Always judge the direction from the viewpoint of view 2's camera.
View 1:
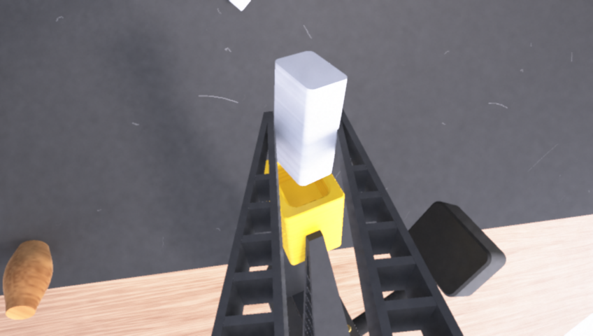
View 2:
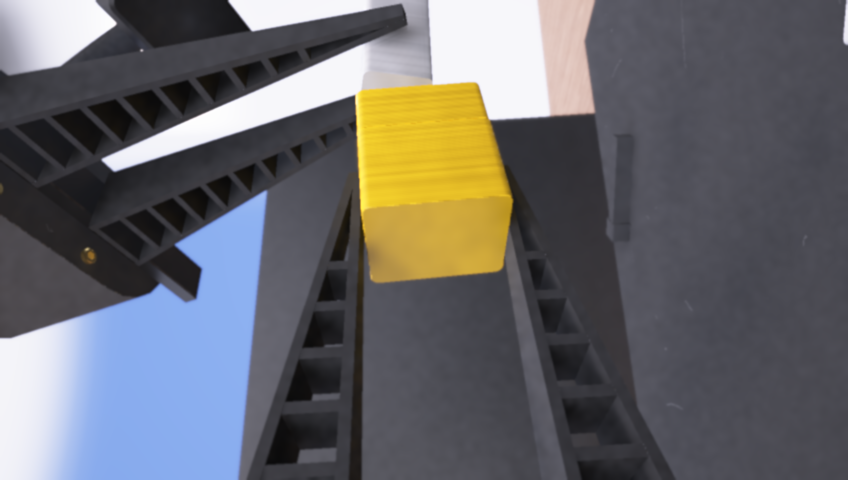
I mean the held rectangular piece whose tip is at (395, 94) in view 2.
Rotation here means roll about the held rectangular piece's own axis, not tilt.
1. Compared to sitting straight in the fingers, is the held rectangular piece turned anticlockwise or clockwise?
clockwise
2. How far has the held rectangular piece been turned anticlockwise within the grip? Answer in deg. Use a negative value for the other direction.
-30
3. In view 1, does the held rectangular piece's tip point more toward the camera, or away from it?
away
